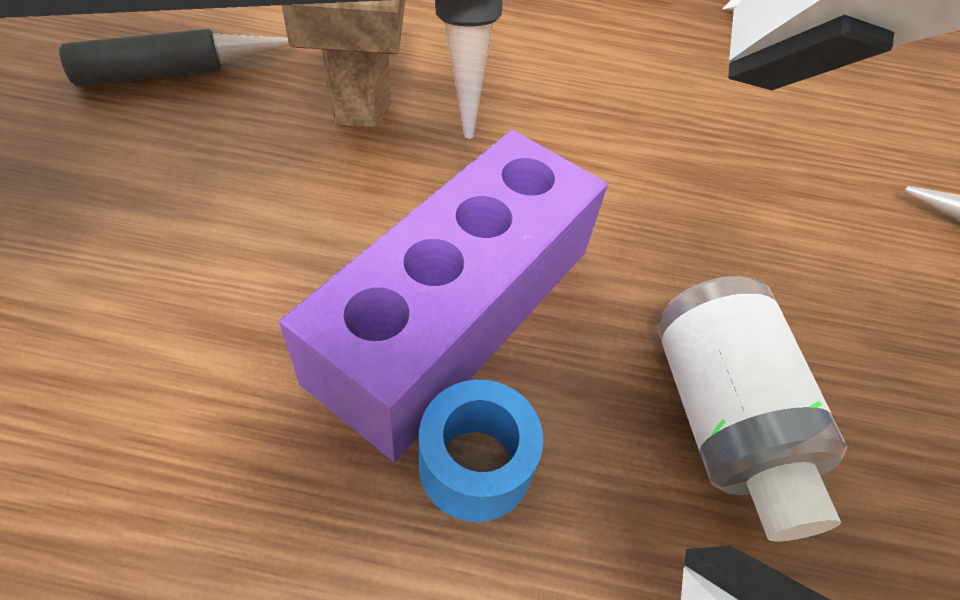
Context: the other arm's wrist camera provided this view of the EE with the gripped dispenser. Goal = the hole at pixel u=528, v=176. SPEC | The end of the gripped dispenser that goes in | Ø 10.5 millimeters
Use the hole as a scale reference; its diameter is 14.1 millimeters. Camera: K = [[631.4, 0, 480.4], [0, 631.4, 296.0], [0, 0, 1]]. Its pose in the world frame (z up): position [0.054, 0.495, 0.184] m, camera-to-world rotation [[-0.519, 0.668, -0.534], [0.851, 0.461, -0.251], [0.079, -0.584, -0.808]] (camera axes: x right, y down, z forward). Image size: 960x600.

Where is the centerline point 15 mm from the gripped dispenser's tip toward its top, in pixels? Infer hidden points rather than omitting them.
(468, 72)
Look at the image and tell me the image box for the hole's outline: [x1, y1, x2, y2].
[501, 158, 554, 195]
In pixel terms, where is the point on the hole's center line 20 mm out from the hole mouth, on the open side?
(540, 113)
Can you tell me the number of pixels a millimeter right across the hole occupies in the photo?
3.8
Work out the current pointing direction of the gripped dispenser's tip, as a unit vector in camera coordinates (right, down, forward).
[-0.01, 0.78, 0.63]
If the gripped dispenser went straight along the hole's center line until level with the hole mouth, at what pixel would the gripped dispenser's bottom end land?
(464, 186)
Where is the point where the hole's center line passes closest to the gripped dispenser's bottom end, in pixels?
(537, 127)
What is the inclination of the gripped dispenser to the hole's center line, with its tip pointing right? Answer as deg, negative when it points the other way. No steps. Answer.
5
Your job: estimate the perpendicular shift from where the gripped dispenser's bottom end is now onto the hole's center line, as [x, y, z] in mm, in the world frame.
[-12.8, 11.5, 0.0]
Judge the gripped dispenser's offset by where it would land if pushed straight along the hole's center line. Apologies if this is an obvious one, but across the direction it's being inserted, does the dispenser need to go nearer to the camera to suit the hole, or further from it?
further
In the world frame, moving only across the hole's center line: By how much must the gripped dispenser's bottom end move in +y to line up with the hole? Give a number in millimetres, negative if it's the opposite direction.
11.5
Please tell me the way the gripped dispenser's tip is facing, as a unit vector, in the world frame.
[0.19, 0.19, -0.96]
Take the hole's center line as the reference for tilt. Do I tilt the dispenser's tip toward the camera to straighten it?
No.
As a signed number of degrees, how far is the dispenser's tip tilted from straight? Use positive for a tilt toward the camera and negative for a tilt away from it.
+15°
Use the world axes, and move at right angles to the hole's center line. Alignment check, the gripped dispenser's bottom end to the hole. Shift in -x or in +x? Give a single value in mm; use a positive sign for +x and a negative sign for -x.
-12.8
